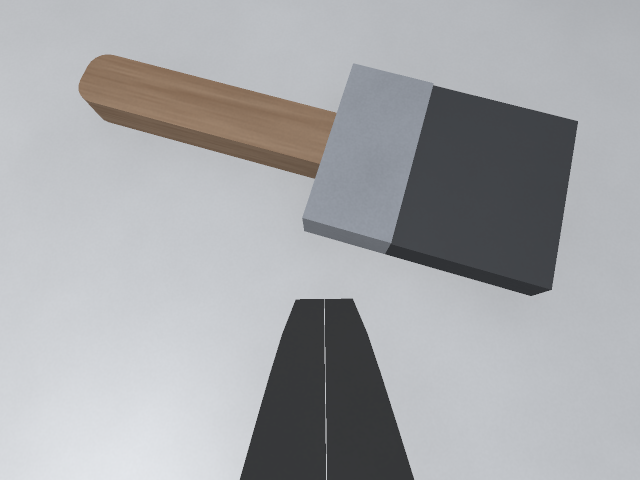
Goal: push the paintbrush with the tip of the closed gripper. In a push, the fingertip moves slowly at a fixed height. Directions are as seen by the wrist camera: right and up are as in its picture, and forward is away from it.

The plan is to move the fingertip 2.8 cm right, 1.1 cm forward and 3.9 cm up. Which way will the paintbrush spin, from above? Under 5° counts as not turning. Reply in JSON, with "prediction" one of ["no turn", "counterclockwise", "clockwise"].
{"prediction": "counterclockwise"}
